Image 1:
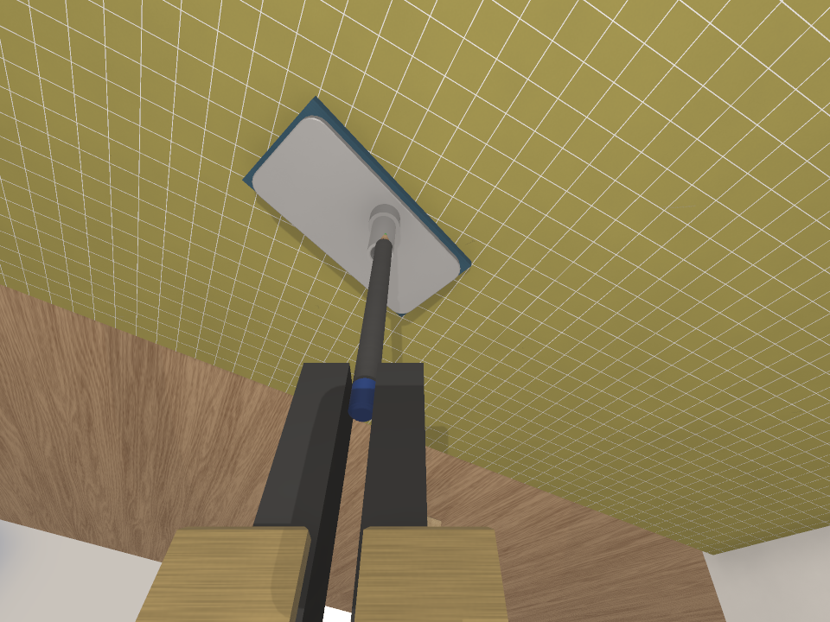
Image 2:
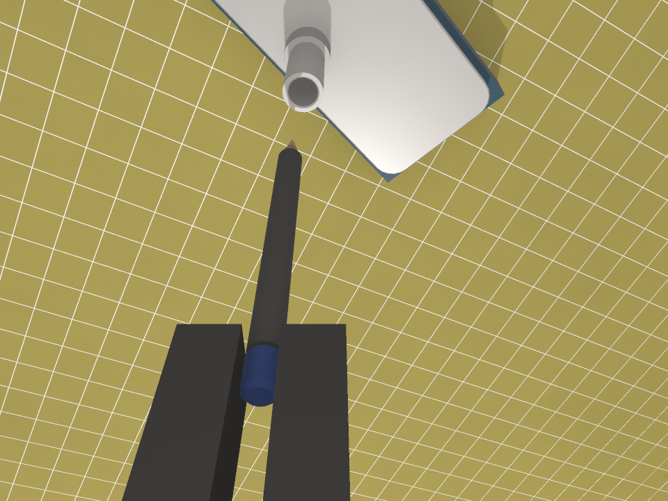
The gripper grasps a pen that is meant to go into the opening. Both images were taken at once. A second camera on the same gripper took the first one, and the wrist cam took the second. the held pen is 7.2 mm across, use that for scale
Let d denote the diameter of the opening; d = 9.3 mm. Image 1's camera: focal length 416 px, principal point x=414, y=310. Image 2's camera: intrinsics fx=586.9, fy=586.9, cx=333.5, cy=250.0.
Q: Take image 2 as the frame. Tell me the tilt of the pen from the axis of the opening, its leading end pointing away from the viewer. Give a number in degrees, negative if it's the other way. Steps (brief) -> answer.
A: If it were straight, the pen would be seen about 26° from end-on
It's seen about 26° from end-on
Its back end leans 26 - 26 = 0°
=> 0
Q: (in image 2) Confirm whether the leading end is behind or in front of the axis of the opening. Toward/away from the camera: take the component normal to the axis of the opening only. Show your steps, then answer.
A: Image 2: leading end at x=292, y=141, opening at x=302, y=92
Image 1: leading end at x=385, y=233, opening at x=380, y=254
Let g be the gap along the axis, d the offset away from image 2's camera, and s the offset to the right in image 2
s ≈ -1.4 mm
In image 2 it looks 15.1 mm out along the axis: 0.36 g + 0.93 d + 0.01 s = 15.1
In image 1 it looks -9.5 mm out along the axis: 0.48 g - 0.88 d + 0.02 s = -9.5
Solving: g = 5.9 mm, d = 14.0 mm
=> Behind
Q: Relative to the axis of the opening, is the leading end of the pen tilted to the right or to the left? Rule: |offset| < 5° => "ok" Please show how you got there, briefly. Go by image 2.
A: Leading end at x=292, y=141
50 mm back along its center line: x=280, y=229
If it were straight, that would be at x=280, y=229
The difference has a component of 0.2 px to the right
At about 4.06 px/mm, that's 0.2 / 4.06 = 0.0 mm
Its back end leans asin(0.0 / 50) = 0° that way
=> ok
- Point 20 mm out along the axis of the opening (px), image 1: x=377, y=276
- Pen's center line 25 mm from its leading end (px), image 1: x=381, y=261
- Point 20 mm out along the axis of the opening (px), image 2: x=299, y=119
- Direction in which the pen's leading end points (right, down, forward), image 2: [0.00, -0.59, 0.81]
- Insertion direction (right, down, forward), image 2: [0.00, -0.59, 0.81]
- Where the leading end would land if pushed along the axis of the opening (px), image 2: x=293, y=133
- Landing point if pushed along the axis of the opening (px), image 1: x=386, y=228
